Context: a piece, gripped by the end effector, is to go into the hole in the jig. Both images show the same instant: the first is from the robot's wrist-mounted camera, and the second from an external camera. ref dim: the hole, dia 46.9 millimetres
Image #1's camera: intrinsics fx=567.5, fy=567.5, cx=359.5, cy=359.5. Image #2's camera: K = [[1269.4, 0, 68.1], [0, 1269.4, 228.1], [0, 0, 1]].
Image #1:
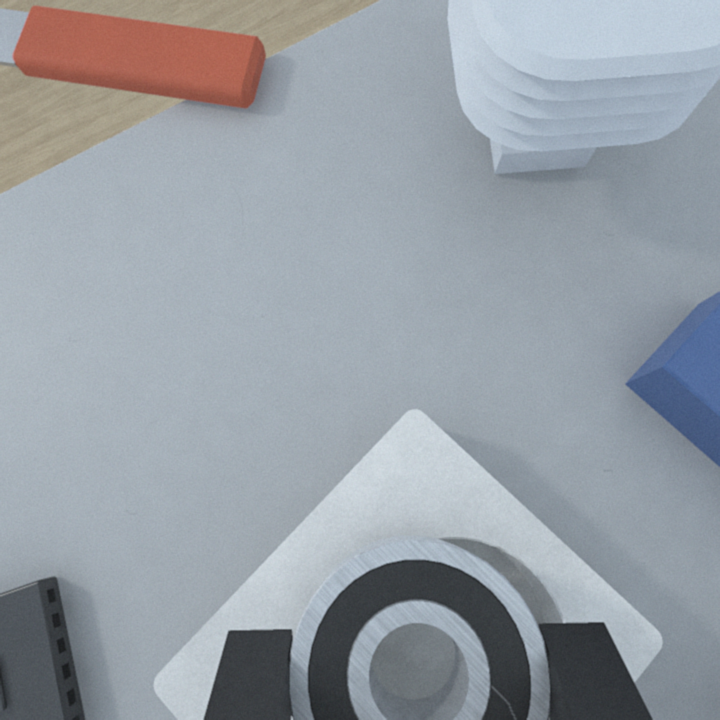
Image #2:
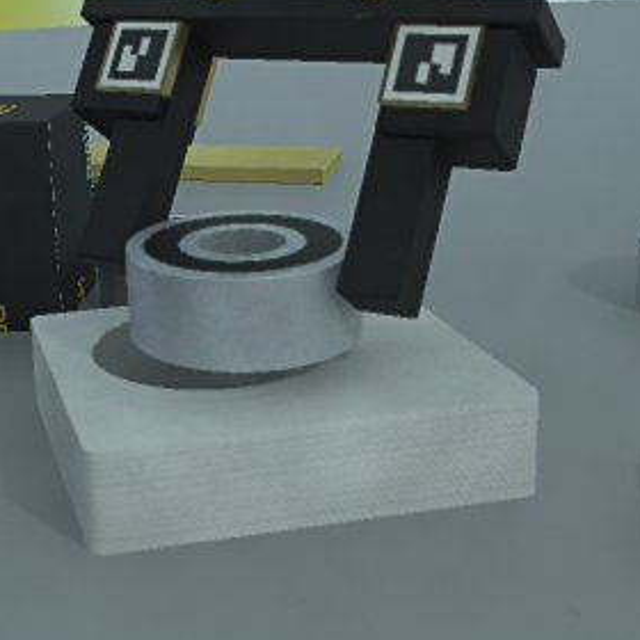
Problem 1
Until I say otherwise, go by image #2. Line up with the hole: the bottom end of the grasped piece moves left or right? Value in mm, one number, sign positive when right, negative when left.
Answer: -8.2

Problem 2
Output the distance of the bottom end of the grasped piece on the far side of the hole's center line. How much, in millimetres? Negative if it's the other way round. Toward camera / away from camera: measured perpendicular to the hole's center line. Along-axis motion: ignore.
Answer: -6.7

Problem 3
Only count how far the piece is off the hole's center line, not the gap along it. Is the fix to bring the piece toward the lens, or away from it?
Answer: Away from the lens, 6.7 mm.

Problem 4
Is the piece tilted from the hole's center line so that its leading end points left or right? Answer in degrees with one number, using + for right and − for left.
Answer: 0

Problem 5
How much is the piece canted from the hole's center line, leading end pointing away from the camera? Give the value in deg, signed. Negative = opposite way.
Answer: 1
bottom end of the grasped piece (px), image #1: (412, 651)
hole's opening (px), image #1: (459, 652)
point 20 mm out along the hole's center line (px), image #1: (475, 682)
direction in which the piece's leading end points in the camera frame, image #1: [0.03, 0.25, 0.97]
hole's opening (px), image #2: (205, 345)
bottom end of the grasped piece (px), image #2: (245, 327)
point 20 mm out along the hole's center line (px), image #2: (201, 252)
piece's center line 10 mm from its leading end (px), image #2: (243, 280)
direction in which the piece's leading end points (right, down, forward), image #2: [0.07, 0.96, 0.28]
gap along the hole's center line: 6.2 mm
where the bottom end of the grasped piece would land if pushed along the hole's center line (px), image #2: (245, 356)
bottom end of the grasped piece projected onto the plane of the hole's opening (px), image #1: (410, 644)

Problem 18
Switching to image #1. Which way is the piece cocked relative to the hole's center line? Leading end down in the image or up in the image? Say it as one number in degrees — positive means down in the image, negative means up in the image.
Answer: 1
